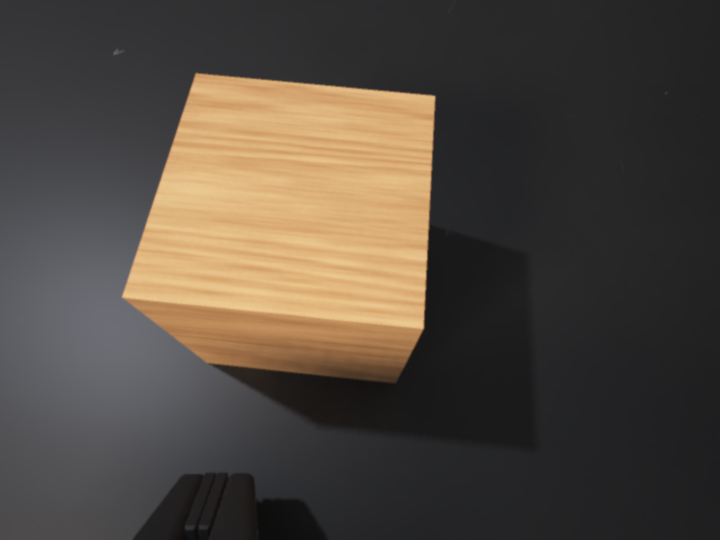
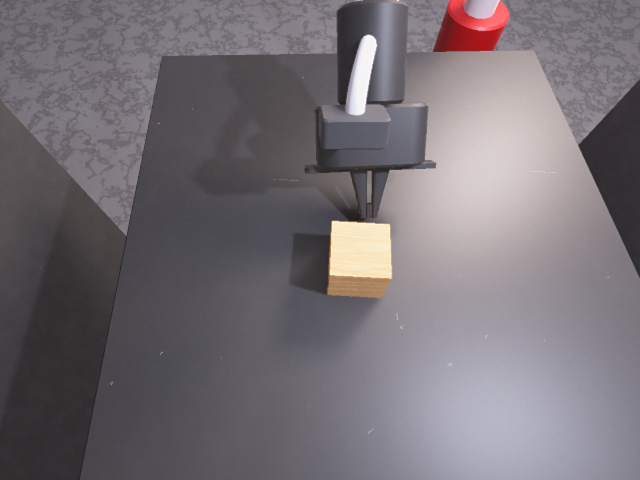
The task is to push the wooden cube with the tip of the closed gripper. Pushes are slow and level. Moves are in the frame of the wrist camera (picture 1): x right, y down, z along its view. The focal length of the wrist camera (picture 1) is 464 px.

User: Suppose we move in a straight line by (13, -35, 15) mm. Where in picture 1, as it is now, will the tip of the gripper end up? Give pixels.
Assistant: (287, 322)

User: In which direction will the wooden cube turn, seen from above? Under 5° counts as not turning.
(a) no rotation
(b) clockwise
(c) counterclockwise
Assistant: a
